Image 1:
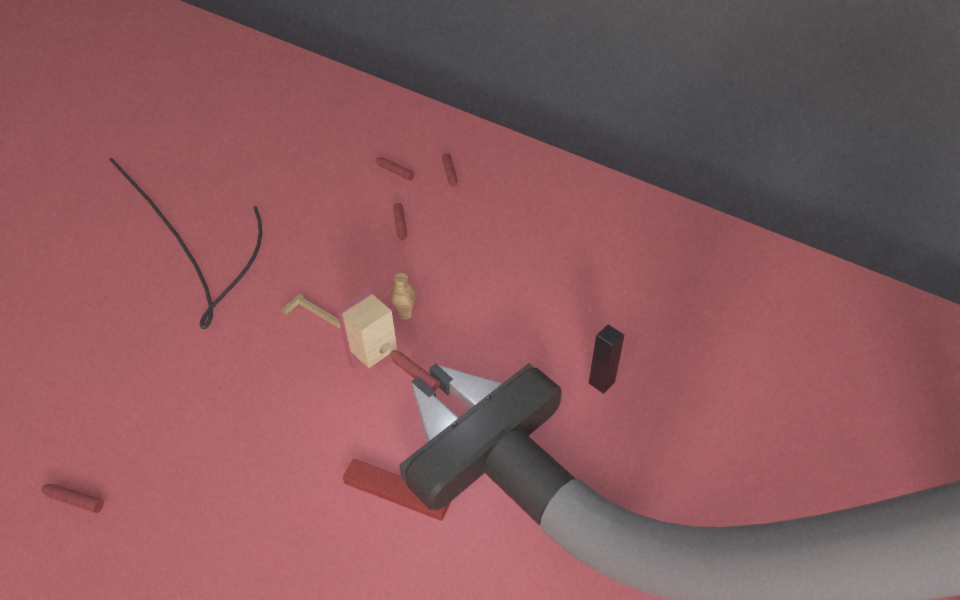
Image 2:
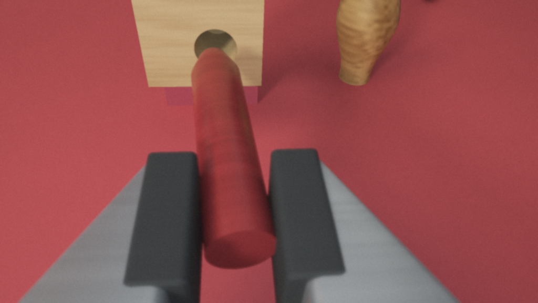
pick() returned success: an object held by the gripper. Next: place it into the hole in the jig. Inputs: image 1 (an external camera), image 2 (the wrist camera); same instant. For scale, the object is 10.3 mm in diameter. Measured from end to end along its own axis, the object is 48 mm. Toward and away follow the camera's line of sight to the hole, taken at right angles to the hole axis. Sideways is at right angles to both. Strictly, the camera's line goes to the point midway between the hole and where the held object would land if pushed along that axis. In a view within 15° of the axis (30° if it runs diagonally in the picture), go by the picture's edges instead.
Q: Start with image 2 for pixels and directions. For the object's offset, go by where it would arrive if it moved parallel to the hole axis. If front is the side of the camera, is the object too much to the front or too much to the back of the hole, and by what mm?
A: Too much to the front, 3 mm.

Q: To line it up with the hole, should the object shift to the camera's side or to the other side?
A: the other side

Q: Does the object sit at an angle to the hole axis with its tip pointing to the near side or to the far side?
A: near side

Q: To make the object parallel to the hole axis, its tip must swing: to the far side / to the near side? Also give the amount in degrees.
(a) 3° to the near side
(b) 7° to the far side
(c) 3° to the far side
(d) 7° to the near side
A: c

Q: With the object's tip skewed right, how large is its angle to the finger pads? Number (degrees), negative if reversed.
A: -6

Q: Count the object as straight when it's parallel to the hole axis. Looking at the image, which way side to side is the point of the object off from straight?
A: Left

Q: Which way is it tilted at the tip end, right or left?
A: left

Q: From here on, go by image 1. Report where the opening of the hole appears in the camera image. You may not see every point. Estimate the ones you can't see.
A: [384, 348]

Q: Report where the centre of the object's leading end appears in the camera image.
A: [392, 353]

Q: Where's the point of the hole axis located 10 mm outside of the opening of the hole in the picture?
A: [392, 355]

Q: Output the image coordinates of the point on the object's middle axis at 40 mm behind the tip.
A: [428, 381]

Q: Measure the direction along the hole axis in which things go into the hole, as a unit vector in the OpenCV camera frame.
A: [-0.68, -0.54, 0.49]

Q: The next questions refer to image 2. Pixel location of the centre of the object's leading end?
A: [213, 60]

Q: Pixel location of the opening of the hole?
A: [215, 49]

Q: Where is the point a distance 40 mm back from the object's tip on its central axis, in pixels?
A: [235, 205]

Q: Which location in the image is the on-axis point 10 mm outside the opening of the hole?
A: [215, 70]

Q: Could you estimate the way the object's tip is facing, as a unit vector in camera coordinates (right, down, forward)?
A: [-0.18, -0.72, 0.68]

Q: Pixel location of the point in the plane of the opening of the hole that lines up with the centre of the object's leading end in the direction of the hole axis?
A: [214, 38]

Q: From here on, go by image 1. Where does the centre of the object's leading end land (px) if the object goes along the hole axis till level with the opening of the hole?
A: [384, 346]
